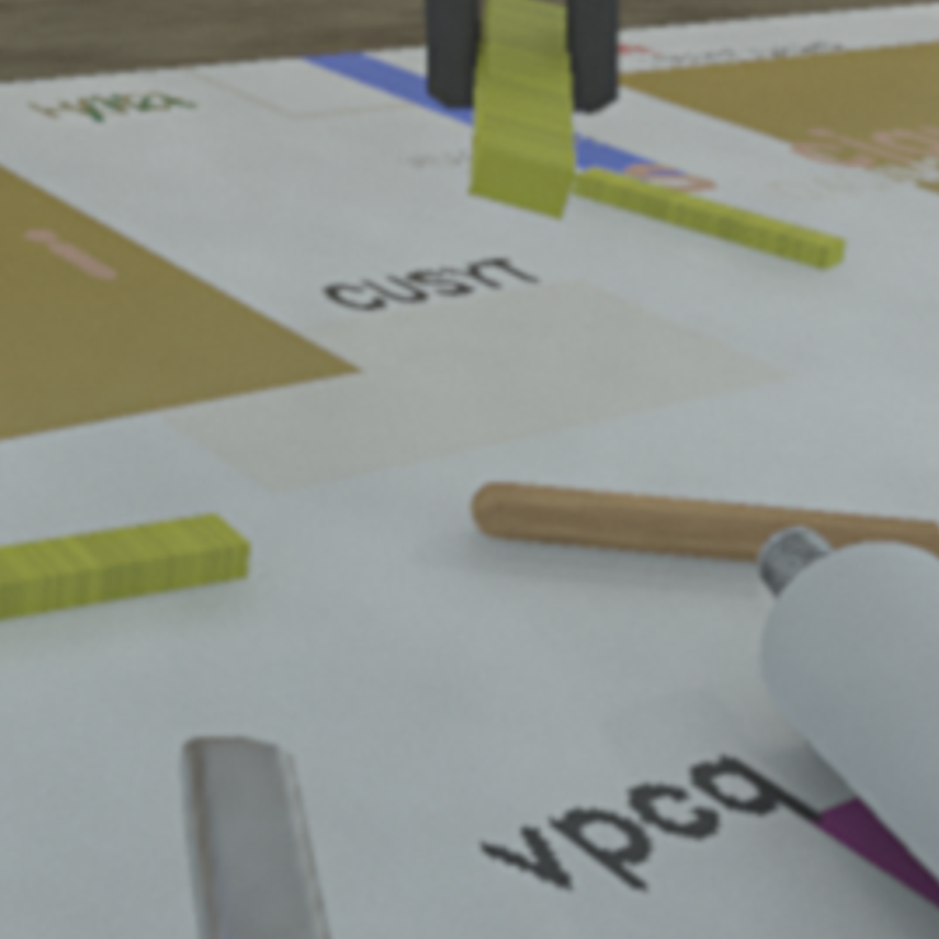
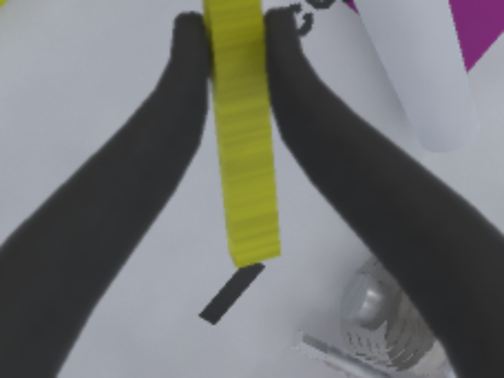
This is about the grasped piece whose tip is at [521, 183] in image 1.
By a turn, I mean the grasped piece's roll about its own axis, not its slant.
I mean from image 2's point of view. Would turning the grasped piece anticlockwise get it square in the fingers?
no
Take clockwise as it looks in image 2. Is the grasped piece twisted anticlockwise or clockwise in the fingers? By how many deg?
15.4 degrees anticlockwise
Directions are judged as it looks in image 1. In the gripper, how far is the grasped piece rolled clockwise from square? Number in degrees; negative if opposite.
15.4
